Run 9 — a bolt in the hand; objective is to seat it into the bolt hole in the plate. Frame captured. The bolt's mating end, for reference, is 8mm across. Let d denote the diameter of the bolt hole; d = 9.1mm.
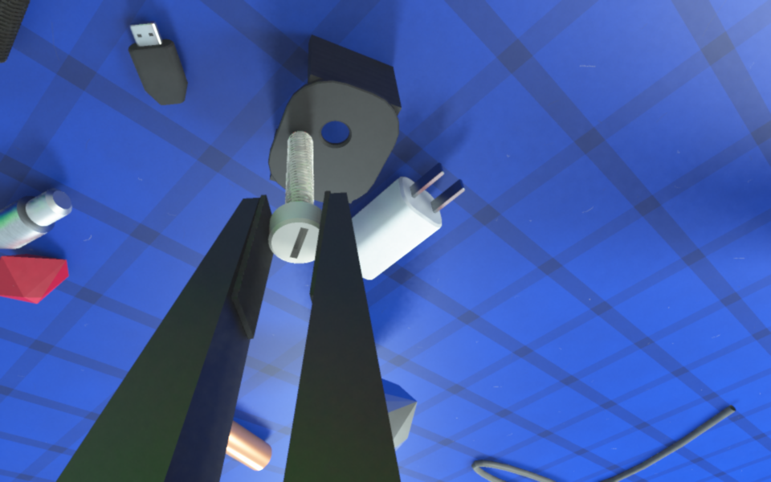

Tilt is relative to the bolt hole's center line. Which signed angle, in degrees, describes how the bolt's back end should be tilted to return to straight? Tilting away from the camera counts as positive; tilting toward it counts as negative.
+3.6°

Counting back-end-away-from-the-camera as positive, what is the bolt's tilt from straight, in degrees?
-3.6 degrees

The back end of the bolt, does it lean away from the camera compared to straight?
No

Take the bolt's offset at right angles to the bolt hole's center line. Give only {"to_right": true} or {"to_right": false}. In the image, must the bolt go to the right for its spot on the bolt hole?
{"to_right": true}

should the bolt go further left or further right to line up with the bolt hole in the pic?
further right

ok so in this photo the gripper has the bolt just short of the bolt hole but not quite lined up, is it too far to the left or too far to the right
too far to the left

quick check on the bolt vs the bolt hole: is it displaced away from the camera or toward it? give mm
away from the camera, 2 mm
